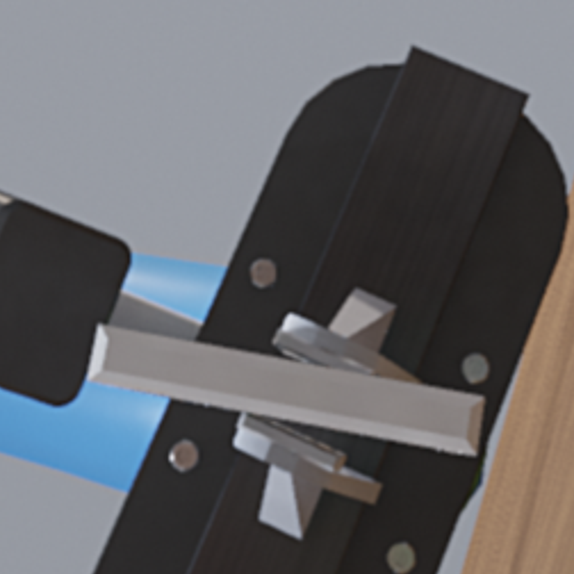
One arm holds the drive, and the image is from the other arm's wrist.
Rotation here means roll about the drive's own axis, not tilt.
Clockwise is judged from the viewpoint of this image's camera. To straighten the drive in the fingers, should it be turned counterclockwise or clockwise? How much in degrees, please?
clockwise, 13°
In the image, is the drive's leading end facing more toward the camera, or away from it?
toward
